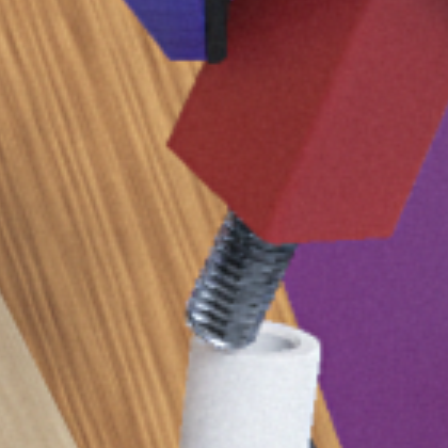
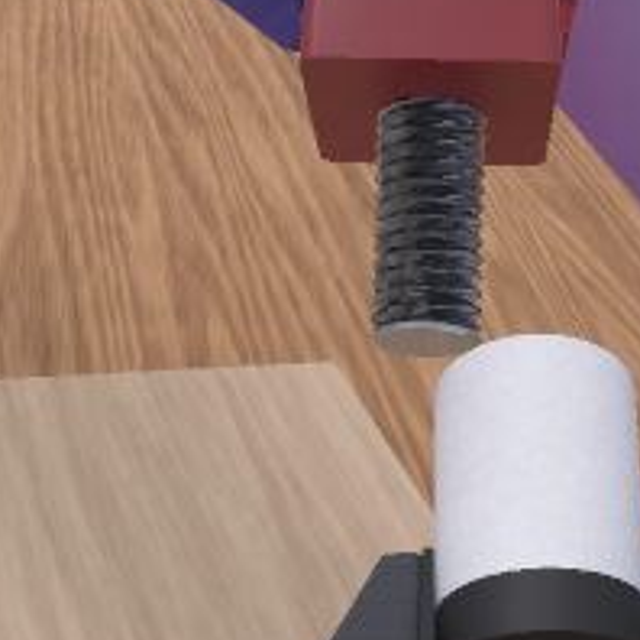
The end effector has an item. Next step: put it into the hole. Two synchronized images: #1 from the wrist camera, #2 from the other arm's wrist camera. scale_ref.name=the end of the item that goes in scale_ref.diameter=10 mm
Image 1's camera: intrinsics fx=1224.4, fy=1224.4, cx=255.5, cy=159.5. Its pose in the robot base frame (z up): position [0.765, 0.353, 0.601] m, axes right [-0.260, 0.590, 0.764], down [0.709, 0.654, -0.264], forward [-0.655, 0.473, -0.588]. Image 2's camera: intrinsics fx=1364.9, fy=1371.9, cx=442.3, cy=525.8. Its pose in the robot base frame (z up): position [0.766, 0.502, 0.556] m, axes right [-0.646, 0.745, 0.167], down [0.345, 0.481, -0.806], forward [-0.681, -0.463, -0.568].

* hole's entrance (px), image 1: (256, 337)
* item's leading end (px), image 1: (218, 327)
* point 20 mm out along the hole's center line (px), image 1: (273, 191)
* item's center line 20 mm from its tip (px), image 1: (276, 195)
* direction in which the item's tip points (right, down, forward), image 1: [-0.36, 0.85, 0.38]
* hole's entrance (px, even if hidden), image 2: (534, 391)
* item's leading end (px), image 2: (426, 343)
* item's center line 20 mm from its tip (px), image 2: (431, 126)
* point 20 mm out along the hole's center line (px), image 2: (527, 217)
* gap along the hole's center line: 3.2 mm
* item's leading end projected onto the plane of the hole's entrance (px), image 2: (425, 373)
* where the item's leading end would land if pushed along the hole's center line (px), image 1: (215, 351)
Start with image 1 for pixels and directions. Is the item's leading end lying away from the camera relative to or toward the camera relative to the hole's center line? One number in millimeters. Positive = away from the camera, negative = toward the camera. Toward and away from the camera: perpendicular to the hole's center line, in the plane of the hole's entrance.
-8.5
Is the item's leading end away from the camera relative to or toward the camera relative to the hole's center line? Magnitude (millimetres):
8.5 mm toward
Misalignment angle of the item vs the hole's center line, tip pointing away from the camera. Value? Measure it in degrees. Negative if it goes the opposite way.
15
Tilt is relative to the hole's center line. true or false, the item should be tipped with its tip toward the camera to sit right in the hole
true
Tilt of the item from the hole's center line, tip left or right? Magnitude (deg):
15° left
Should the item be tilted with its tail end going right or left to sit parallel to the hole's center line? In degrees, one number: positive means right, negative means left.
-15
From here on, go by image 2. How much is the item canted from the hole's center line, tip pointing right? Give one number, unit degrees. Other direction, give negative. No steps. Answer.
-2
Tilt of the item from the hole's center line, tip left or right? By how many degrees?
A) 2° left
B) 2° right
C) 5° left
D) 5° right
A
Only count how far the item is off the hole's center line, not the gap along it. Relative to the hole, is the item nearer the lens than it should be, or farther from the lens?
Nearer
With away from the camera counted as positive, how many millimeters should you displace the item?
3.0 mm
